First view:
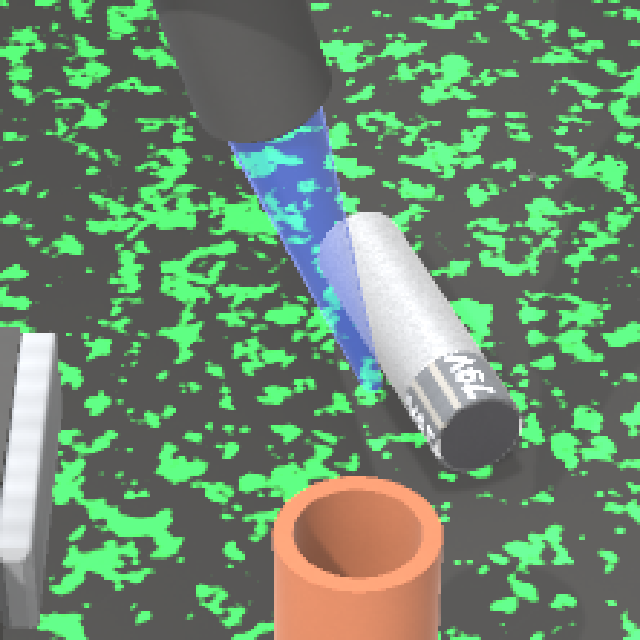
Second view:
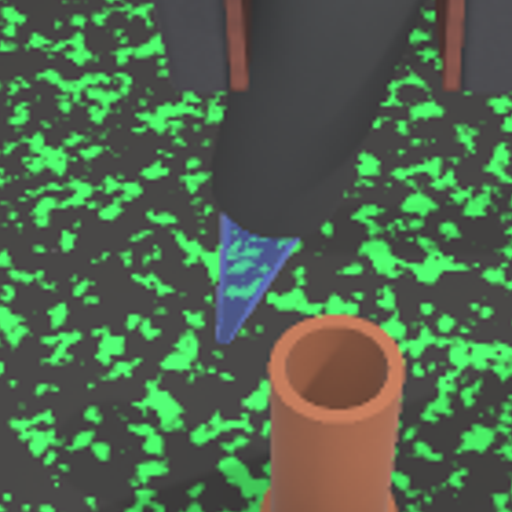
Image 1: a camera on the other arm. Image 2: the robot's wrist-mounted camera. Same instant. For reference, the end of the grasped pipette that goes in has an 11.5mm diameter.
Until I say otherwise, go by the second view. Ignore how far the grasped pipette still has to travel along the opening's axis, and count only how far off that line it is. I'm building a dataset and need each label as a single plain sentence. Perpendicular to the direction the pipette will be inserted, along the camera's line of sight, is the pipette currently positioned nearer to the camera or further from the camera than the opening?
It is positioned nearer to the camera.
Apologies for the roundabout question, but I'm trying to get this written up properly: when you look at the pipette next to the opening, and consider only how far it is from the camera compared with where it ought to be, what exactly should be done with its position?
Move it farther from the camera
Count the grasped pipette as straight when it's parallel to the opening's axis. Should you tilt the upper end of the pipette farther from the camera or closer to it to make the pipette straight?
farther
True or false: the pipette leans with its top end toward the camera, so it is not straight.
True
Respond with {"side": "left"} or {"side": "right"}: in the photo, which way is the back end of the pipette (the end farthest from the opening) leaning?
{"side": "right"}
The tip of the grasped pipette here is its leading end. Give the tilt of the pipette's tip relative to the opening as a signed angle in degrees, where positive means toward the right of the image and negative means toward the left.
-9.2°
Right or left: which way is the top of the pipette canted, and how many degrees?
Right, 9.2 degrees
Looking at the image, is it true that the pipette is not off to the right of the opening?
Yes
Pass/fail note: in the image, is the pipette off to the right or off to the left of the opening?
Off to the left
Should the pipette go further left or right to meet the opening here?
right
